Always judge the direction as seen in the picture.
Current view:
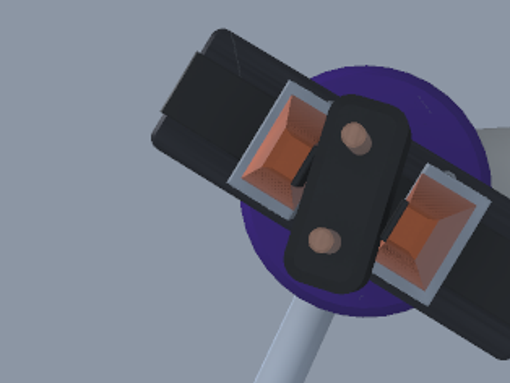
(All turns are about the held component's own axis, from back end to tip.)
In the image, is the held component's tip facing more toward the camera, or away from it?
toward
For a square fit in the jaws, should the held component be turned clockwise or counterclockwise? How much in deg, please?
clockwise, 14 deg
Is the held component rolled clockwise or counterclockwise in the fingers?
counterclockwise
